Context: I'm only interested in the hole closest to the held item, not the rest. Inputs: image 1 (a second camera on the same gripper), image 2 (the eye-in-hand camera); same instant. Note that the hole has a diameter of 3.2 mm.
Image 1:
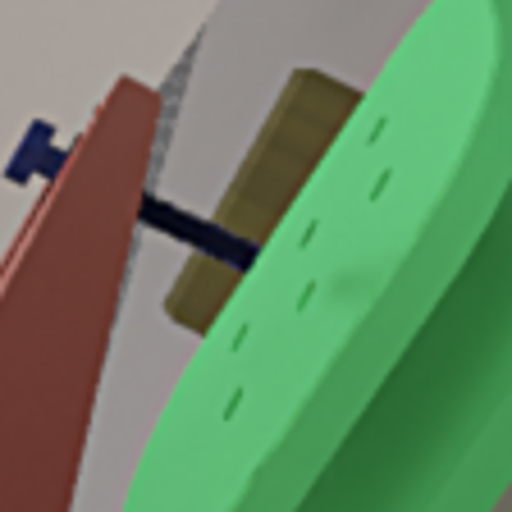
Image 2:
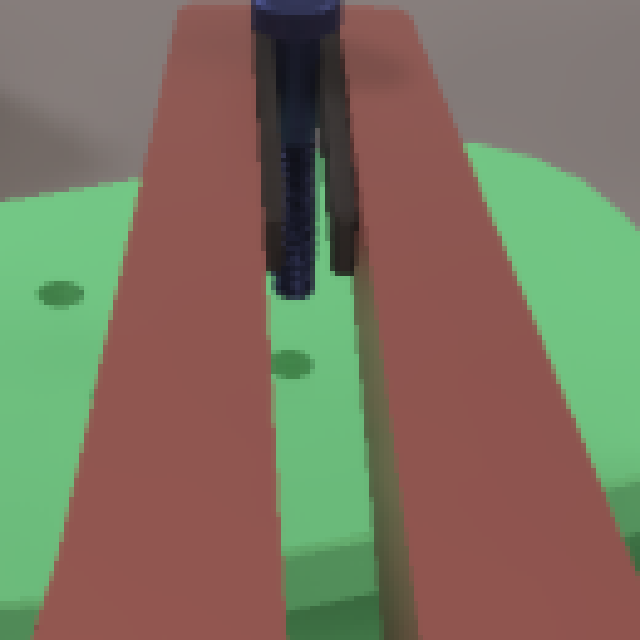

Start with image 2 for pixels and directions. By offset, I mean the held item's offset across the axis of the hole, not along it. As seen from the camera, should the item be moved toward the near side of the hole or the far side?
near
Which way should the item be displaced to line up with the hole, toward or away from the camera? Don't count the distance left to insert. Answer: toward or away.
toward
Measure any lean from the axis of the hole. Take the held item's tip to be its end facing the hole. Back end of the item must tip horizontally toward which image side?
Right
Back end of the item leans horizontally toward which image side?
Left
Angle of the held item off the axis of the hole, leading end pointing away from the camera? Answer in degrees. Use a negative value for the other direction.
-1
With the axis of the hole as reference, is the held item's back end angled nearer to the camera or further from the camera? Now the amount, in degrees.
1° further
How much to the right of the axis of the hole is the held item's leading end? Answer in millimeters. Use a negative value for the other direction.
0.0
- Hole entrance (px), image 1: (306, 295)
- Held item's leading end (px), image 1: (254, 260)
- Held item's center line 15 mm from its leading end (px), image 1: (97, 184)
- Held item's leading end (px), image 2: (293, 289)
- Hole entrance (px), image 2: (290, 364)
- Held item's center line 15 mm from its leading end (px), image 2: (295, 92)
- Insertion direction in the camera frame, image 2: [-0.01, 0.88, 0.47]
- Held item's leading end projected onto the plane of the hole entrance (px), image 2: (290, 356)
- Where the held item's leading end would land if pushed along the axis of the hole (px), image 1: (308, 288)
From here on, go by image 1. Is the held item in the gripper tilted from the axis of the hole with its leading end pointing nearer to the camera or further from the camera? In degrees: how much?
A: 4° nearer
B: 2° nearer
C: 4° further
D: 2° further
B
